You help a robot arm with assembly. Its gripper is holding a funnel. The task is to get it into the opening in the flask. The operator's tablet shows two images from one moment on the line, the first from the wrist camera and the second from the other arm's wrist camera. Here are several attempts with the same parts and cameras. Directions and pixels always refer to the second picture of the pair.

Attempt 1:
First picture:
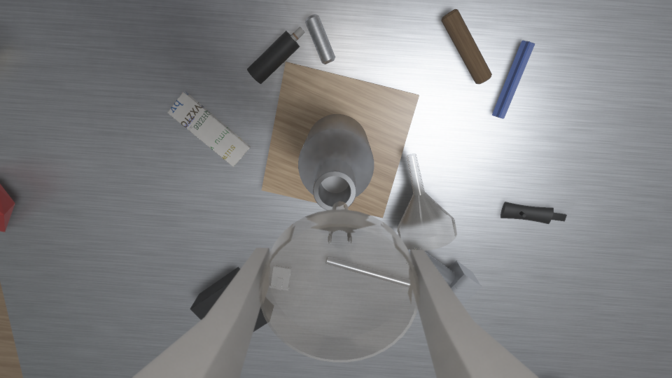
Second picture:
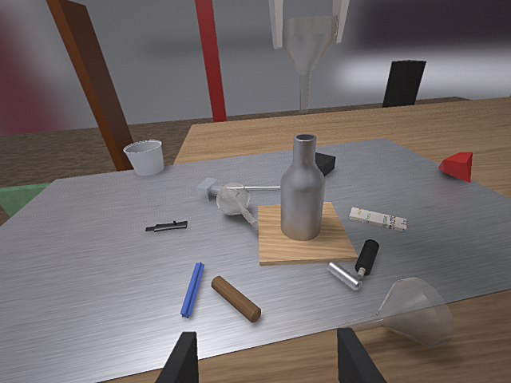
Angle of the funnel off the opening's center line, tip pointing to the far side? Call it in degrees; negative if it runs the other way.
0
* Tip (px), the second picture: [303, 112]

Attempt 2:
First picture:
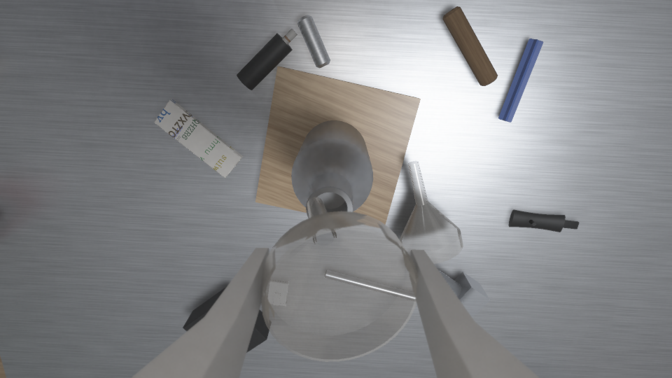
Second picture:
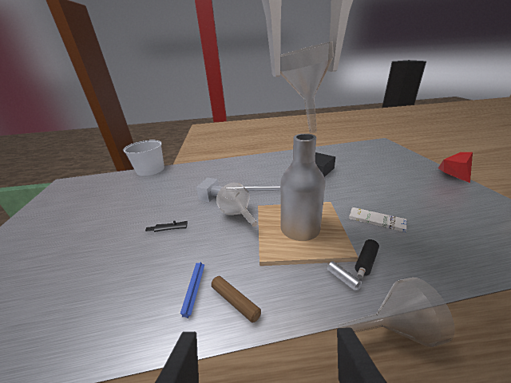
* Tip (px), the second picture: [313, 131]

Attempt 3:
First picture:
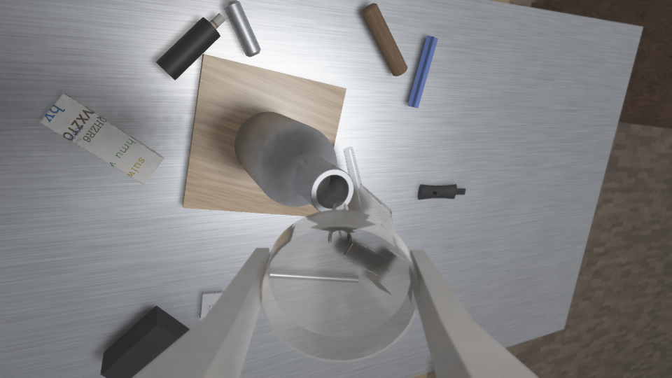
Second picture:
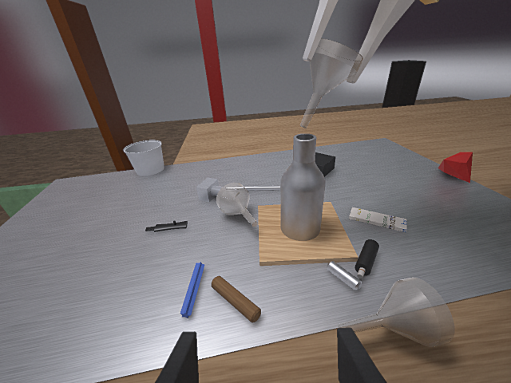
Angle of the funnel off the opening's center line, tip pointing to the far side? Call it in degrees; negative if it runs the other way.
-11
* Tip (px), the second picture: [303, 126]

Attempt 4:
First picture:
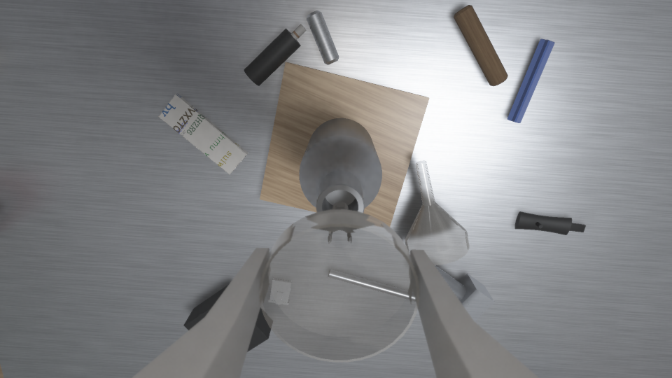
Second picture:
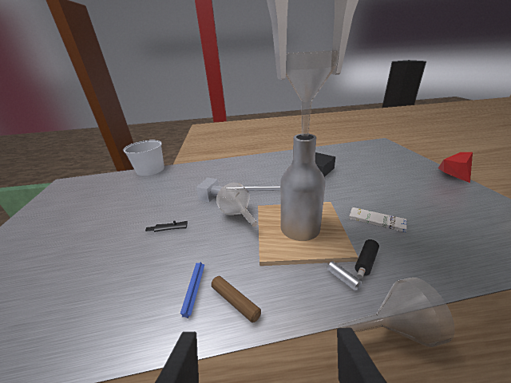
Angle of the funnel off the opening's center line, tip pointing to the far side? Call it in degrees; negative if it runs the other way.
0
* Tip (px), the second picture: [305, 135]

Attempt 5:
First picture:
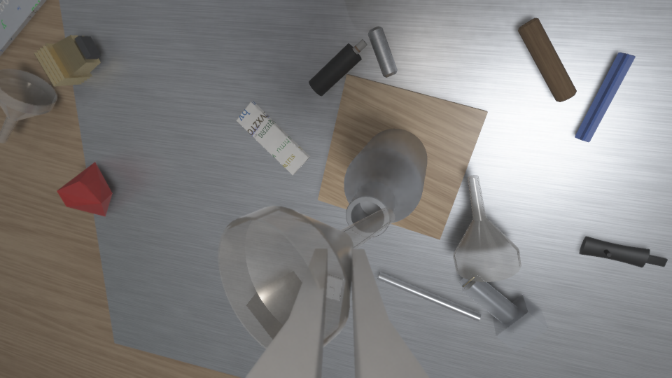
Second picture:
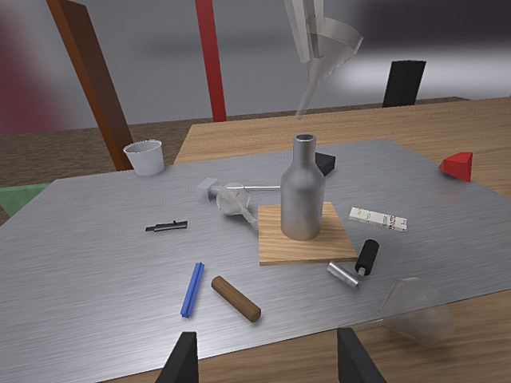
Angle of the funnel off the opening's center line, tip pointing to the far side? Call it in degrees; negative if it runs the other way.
-10
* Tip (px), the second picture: [298, 118]
